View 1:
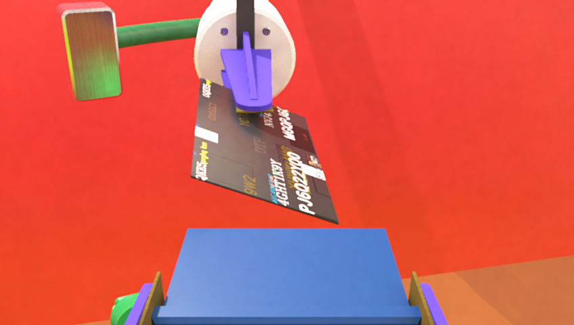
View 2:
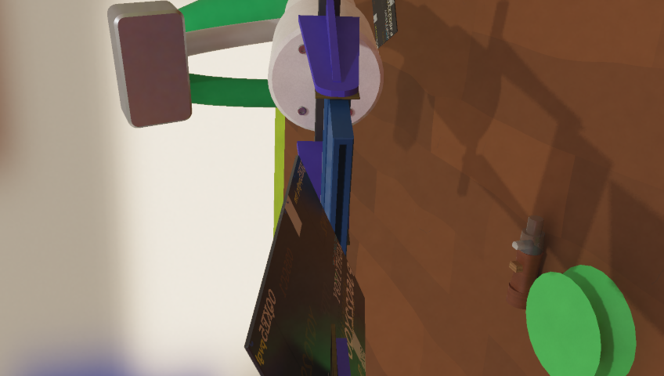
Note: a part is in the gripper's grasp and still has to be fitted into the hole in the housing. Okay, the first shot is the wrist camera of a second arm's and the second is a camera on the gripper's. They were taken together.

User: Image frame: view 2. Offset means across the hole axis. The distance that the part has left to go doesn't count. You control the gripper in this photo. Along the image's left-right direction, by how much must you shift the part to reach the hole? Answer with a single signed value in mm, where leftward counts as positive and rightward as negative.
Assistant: -3 mm
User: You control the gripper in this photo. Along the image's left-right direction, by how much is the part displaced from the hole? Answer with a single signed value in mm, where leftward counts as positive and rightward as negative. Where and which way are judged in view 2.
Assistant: +3 mm
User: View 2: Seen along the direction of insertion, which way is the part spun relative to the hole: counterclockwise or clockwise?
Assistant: It's spun counterclockwise.
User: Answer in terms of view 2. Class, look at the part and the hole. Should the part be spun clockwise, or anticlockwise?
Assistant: clockwise
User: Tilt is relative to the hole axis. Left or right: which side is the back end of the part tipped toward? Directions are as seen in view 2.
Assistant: Left
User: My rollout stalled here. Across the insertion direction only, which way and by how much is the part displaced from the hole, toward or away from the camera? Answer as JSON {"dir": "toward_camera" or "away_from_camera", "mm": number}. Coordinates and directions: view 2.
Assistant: {"dir": "toward_camera", "mm": 6}
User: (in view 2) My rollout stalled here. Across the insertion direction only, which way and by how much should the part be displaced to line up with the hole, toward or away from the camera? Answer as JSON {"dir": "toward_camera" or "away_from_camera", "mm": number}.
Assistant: {"dir": "away_from_camera", "mm": 6}
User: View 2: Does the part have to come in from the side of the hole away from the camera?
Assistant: No
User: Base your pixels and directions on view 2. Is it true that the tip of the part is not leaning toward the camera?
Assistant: Yes
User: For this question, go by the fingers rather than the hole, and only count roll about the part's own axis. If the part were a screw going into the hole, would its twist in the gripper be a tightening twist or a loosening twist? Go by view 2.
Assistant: It would be a loosening twist of 23 degrees.
